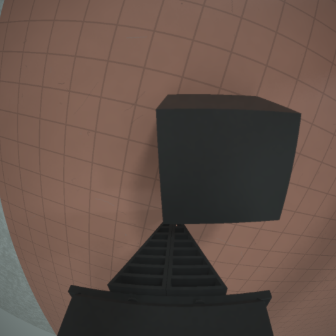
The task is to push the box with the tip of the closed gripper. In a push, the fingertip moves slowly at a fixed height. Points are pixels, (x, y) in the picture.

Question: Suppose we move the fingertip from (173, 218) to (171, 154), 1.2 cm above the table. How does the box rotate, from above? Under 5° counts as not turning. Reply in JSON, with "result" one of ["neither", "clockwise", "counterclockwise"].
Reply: {"result": "clockwise"}
